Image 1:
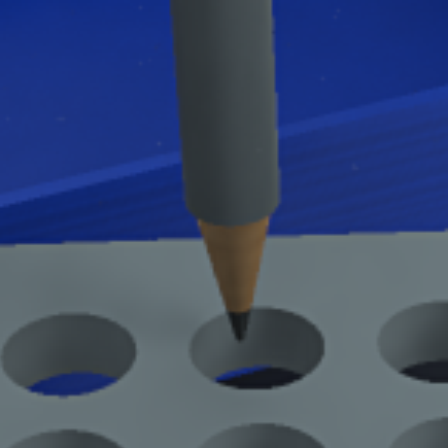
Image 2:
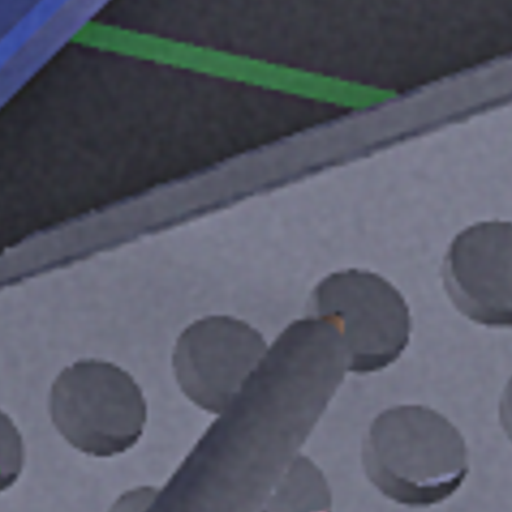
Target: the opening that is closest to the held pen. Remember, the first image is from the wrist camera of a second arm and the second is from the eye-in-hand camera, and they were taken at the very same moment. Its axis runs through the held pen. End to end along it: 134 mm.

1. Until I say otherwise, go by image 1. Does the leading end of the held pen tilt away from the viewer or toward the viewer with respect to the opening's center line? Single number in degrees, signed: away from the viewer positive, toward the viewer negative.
0

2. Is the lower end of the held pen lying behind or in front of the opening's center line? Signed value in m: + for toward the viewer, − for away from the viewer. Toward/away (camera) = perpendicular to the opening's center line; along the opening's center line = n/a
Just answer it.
-0.0015

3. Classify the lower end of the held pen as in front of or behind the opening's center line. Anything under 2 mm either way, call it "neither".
neither

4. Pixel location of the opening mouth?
(257, 347)

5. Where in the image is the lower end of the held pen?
(240, 338)

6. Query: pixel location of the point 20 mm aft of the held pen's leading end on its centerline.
(230, 159)

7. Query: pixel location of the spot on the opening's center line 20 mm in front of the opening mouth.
(248, 169)

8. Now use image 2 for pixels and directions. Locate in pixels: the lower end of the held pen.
(339, 315)

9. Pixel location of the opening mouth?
(356, 321)

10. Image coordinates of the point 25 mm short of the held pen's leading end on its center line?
(294, 380)

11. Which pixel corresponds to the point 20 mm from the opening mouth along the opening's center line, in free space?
(323, 372)

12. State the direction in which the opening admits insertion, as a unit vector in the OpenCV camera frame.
[0.30, -0.22, 0.93]

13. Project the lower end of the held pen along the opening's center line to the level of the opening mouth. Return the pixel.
(339, 314)

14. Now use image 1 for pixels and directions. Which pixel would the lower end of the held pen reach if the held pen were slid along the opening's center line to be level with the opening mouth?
(240, 339)
